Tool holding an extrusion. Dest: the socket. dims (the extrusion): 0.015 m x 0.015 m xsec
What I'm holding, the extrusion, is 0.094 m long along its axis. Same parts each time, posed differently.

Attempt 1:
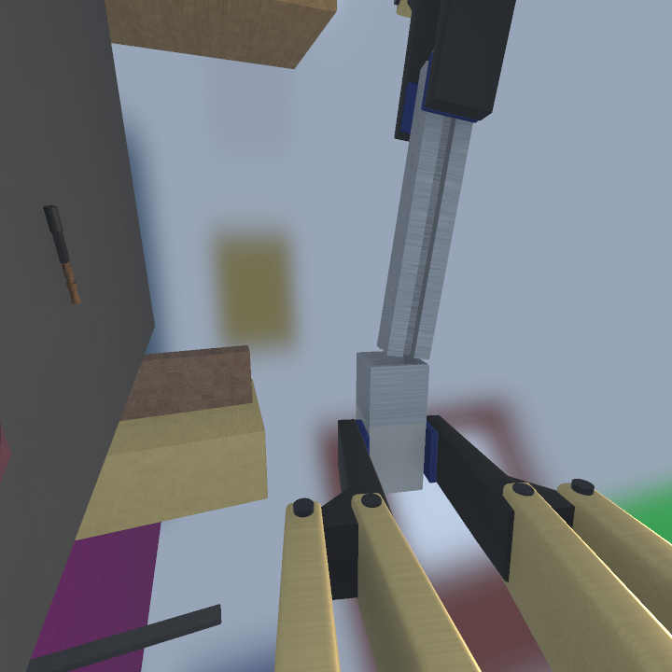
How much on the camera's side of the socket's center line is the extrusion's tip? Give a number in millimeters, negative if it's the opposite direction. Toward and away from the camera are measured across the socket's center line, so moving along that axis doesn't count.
-1.2
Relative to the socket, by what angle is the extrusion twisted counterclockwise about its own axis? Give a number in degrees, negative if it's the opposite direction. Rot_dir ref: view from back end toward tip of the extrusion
-3
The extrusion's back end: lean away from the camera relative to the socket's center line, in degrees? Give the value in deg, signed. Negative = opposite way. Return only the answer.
3
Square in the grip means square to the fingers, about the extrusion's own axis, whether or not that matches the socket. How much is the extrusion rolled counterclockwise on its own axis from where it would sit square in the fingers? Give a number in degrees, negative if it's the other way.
-3
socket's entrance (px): (390, 357)
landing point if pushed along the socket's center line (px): (401, 357)
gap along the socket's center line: 1.8 mm

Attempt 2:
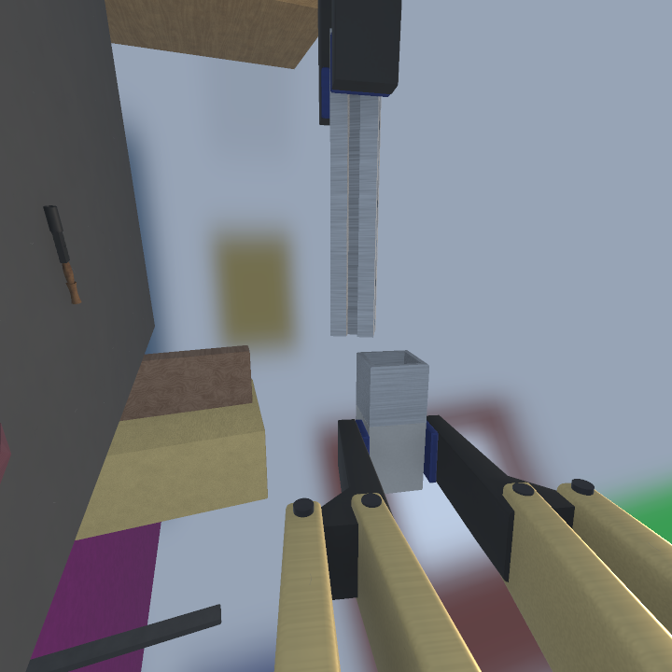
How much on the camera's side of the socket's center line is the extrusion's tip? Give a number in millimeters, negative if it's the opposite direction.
-4.7
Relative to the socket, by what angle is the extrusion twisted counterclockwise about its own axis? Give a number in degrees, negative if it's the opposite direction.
-19
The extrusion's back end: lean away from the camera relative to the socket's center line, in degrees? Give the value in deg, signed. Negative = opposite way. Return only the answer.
0
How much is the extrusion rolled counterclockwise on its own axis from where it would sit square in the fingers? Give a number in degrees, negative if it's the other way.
-19
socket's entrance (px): (390, 357)
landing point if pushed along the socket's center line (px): (353, 353)
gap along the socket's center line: 7.9 mm

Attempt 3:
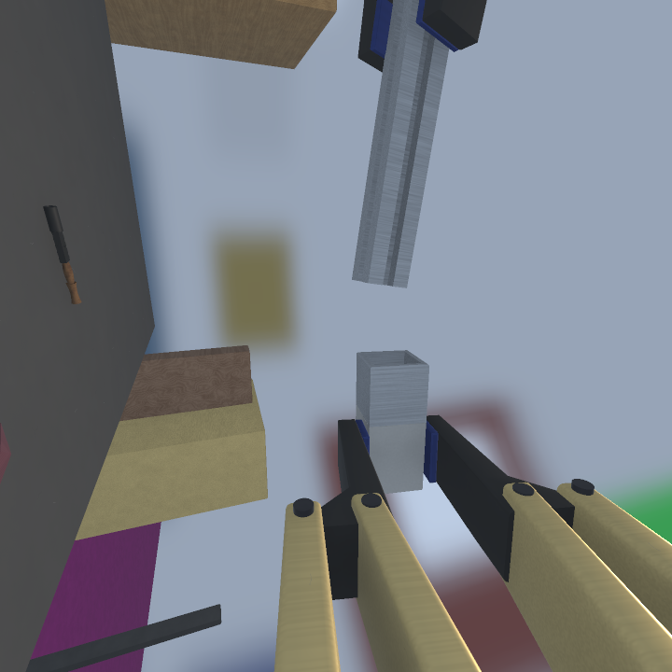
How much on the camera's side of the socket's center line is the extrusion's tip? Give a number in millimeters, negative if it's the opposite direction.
-6.0
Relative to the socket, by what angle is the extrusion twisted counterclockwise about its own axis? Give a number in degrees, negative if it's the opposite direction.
9
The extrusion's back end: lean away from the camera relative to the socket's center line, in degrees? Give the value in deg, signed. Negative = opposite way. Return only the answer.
2
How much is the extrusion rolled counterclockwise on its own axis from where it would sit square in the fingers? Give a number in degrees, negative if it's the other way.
-17
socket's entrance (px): (390, 357)
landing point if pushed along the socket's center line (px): (376, 353)
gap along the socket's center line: 25.8 mm

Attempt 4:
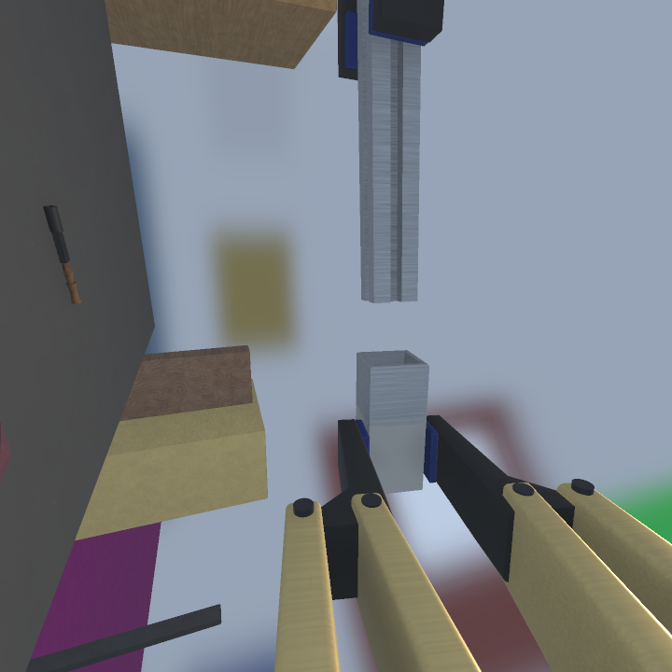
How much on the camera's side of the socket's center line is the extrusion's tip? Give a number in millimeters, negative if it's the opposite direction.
0.5
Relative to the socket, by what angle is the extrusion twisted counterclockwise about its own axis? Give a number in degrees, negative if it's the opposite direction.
2
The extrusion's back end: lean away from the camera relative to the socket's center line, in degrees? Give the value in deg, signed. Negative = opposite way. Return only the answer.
1
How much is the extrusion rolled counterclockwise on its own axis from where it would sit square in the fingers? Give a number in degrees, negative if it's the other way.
-7
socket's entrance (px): (390, 357)
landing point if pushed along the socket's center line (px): (386, 358)
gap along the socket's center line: 20.6 mm

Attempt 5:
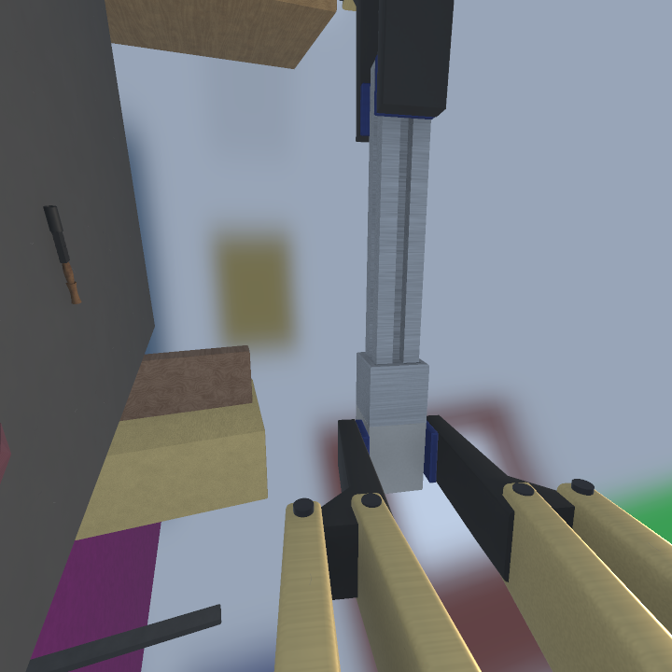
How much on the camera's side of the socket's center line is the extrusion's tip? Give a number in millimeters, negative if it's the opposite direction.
0.0
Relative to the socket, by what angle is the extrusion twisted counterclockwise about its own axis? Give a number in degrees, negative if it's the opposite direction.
0
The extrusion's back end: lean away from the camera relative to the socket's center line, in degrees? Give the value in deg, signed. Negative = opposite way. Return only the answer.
0
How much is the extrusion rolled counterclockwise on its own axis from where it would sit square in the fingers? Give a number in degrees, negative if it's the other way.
0
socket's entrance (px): (390, 357)
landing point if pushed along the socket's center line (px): (390, 357)
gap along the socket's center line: 0.1 mm

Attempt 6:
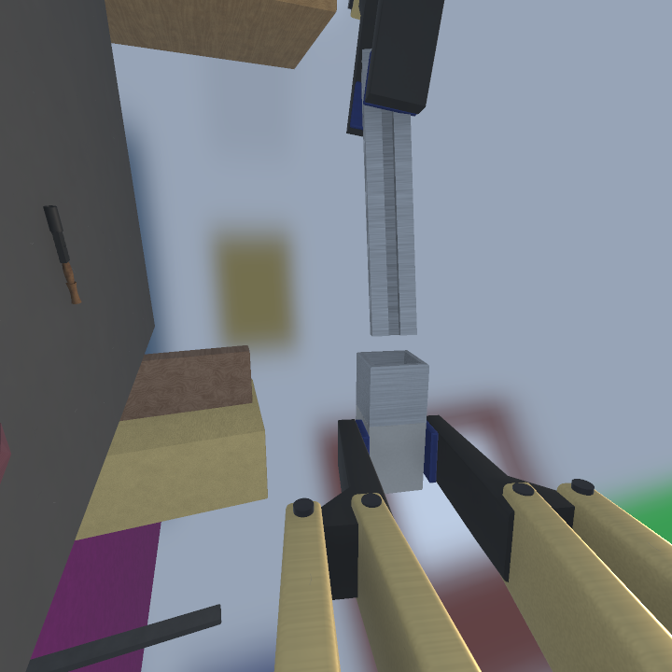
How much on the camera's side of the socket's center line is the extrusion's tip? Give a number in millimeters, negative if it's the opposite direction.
-2.1
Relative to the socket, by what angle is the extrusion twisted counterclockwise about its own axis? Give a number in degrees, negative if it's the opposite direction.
-12
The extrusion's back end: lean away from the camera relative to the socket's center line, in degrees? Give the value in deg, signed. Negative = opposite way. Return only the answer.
9
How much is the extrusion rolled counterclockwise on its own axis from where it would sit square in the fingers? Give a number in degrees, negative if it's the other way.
-12
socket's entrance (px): (390, 357)
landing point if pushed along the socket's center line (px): (391, 356)
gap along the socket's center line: 8.0 mm

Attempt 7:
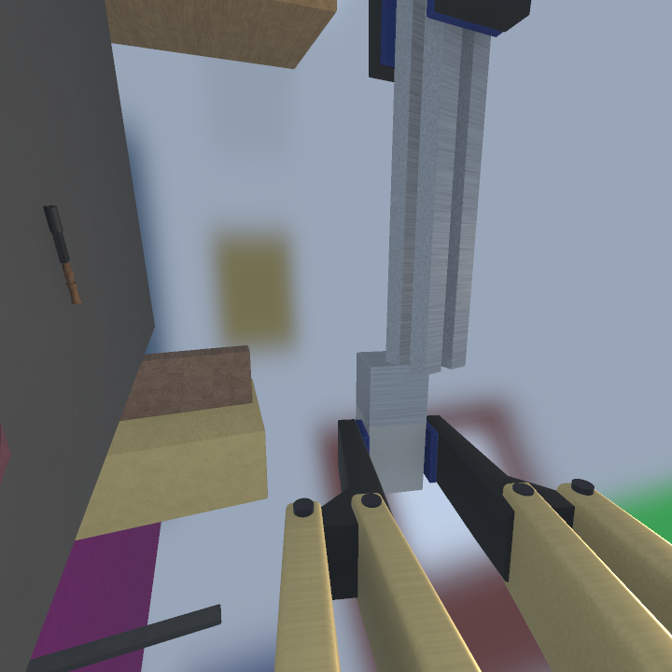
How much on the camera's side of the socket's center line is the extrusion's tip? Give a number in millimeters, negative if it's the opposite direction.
28.4
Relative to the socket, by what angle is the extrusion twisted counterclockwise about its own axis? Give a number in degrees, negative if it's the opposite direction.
23
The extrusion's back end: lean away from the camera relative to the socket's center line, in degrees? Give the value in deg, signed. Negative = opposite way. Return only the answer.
0
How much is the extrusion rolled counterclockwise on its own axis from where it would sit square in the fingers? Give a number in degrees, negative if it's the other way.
11
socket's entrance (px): (390, 357)
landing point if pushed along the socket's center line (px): (423, 386)
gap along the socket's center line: 6.6 mm

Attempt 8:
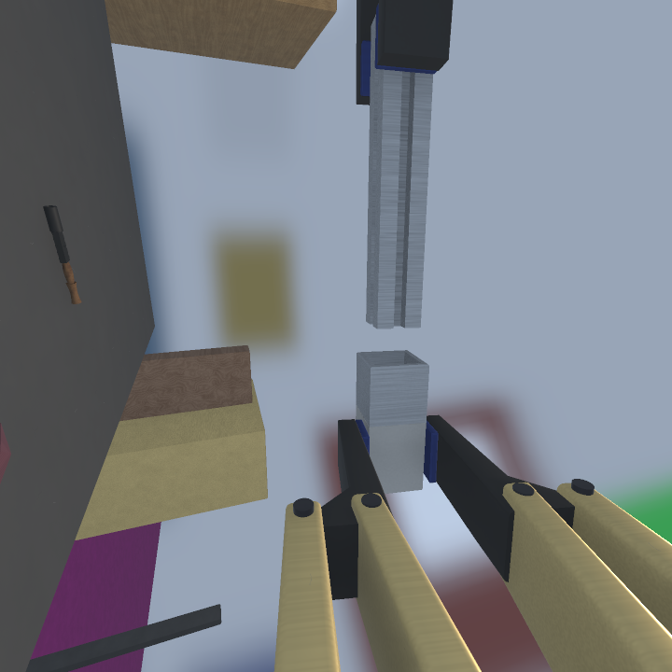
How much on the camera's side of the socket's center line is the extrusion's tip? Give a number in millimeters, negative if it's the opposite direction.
0.0
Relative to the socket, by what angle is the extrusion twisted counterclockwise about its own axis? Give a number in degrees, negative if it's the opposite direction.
0
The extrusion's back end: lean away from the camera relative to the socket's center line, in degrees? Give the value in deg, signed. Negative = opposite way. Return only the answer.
0
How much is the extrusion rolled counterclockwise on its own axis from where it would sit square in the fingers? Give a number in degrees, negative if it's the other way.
0
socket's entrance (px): (390, 357)
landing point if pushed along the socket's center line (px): (390, 357)
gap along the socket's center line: 12.1 mm
